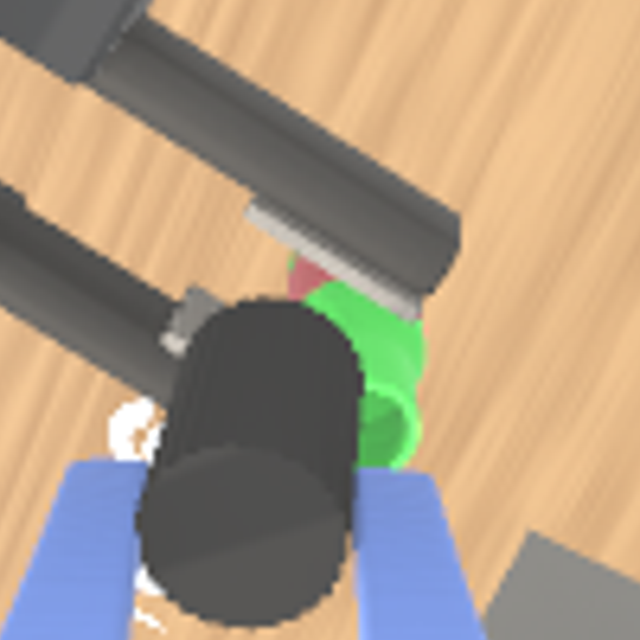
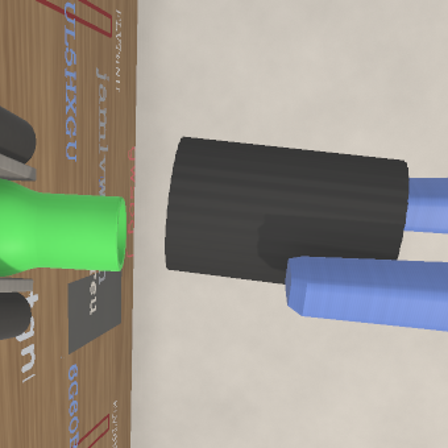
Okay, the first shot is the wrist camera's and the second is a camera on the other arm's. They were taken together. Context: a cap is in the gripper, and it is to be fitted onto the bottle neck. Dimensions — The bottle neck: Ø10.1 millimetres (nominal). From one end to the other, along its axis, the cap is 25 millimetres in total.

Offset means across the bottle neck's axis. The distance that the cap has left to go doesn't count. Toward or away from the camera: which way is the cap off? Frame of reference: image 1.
Toward the camera

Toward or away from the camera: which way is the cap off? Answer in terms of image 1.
Toward the camera

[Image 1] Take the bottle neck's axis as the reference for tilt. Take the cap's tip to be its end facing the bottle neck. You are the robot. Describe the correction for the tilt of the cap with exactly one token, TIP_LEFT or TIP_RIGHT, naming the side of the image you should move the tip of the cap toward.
TIP_LEFT

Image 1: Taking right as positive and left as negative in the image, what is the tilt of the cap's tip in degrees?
4.8°

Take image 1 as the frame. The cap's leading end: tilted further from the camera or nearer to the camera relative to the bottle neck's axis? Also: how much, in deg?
1.7° nearer

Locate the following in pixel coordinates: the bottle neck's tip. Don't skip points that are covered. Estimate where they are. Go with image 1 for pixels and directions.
(364, 432)

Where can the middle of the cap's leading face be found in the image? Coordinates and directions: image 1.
(271, 379)

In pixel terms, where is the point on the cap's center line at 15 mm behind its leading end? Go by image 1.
(254, 469)

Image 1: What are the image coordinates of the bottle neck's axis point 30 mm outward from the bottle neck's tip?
(380, 615)

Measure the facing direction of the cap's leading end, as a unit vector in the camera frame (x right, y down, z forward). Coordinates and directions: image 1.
[0.10, -0.43, 0.90]

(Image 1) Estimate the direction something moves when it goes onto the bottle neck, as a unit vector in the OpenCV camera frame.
[0.01, -0.40, 0.92]

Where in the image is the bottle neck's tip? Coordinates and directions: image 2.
(121, 234)

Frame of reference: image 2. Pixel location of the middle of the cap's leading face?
(175, 204)

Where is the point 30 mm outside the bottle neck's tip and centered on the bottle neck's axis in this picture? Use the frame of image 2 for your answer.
(342, 245)

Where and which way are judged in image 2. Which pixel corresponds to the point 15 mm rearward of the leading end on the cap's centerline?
(302, 219)

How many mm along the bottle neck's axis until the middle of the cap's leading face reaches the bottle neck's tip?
7.9 mm

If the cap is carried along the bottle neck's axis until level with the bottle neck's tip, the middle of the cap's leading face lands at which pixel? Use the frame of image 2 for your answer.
(110, 201)

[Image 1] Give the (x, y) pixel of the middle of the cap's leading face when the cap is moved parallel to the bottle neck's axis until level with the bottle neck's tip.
(272, 341)
